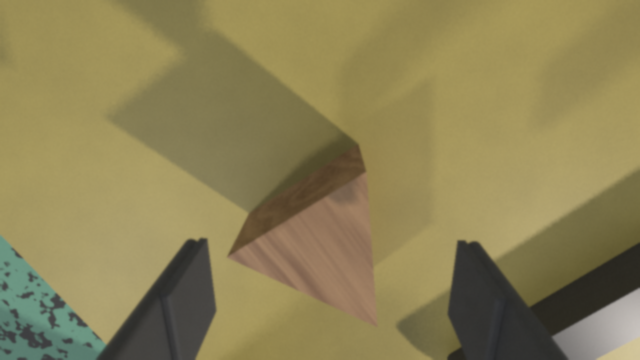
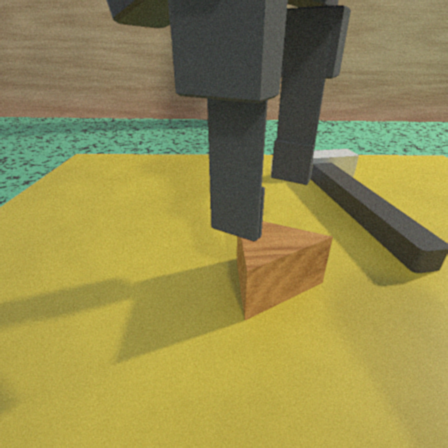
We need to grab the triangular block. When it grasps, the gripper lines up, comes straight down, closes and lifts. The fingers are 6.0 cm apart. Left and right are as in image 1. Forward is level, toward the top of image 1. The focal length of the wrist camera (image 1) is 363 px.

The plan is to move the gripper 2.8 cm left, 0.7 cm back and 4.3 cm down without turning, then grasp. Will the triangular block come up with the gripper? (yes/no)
no

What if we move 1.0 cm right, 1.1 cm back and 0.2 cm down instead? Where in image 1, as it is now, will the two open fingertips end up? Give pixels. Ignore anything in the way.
(255, 308) and (481, 311)
